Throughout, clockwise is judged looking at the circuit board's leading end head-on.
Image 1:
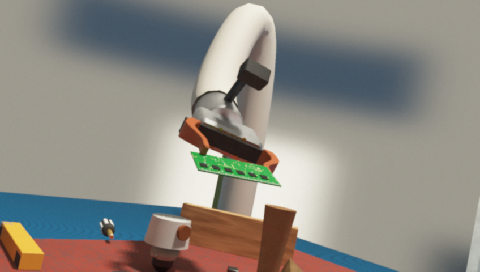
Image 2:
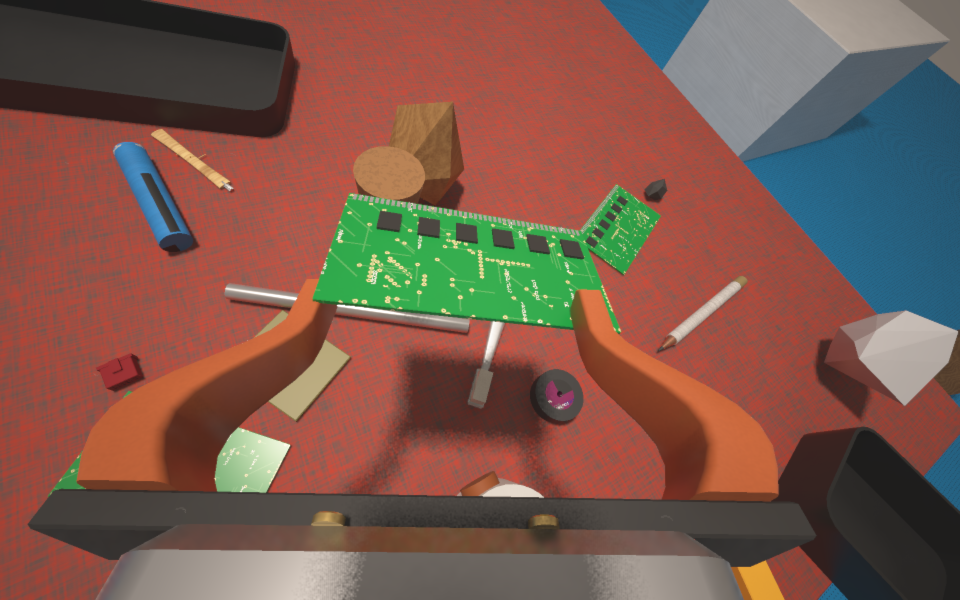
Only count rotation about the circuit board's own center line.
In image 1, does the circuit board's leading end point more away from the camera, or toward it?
toward

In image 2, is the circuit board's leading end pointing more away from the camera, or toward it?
away

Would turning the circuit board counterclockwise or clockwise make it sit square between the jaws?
clockwise
